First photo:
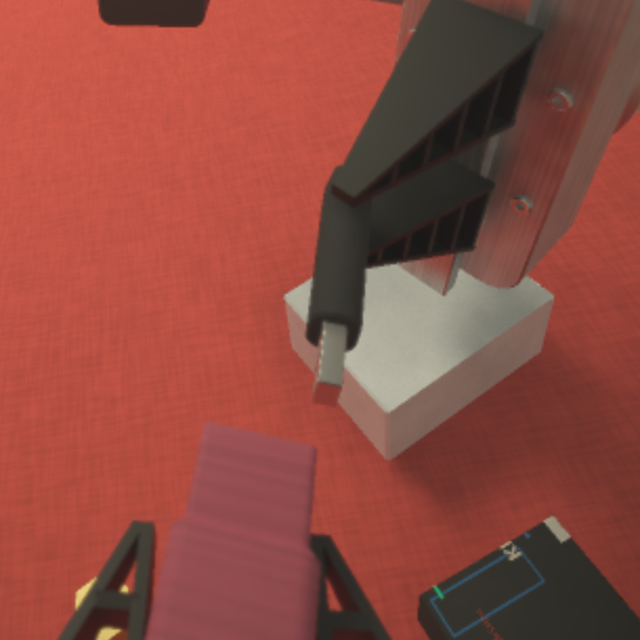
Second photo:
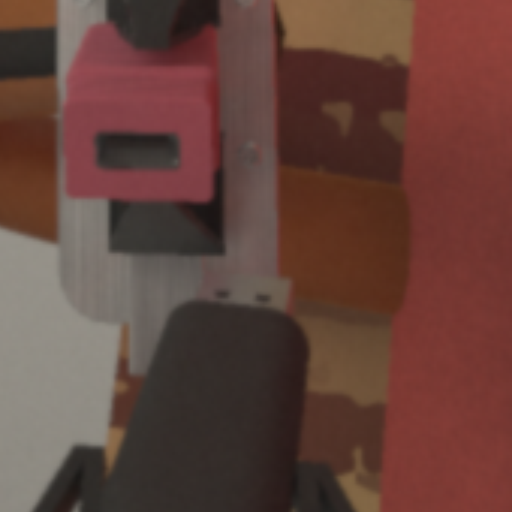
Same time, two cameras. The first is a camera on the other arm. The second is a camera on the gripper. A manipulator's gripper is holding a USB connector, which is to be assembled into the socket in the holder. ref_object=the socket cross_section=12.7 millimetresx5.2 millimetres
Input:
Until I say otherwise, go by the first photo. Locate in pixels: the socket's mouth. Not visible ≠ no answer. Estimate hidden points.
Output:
[257, 469]

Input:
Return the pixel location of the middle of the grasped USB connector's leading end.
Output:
[326, 395]

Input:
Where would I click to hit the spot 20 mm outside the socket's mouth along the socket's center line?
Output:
[274, 353]

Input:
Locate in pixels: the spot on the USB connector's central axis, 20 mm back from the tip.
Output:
[336, 298]

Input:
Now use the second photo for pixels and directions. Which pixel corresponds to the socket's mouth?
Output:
[137, 150]

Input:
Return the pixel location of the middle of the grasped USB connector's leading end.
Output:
[248, 290]

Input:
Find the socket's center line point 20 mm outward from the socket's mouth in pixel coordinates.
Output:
[127, 205]

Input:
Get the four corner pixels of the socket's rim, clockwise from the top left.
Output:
[97, 134], [176, 135], [177, 167], [98, 165]

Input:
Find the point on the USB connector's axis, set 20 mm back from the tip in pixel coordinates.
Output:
[227, 379]

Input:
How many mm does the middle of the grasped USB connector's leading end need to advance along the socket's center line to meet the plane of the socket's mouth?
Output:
23.2 mm

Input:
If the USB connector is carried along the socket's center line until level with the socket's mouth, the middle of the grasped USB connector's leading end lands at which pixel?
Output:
[242, 214]

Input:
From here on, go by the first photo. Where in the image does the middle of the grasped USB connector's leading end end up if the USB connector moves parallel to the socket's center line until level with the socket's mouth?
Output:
[316, 526]

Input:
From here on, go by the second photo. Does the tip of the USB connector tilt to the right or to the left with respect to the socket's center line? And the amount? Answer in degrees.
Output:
10° right

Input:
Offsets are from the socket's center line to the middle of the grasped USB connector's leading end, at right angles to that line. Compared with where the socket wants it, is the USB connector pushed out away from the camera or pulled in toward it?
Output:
Pushed out

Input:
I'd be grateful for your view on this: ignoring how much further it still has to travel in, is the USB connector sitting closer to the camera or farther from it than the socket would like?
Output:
farther

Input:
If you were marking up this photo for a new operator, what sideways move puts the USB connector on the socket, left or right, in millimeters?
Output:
Left, 17.0 mm

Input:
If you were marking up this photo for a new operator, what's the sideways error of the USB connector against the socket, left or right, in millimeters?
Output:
Right, 17.0 mm

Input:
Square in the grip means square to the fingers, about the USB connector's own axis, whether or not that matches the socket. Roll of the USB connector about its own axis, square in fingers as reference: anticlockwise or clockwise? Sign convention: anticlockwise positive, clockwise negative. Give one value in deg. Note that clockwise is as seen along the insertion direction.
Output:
3

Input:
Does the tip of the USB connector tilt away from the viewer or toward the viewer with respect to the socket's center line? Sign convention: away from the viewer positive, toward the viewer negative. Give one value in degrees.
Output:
-1
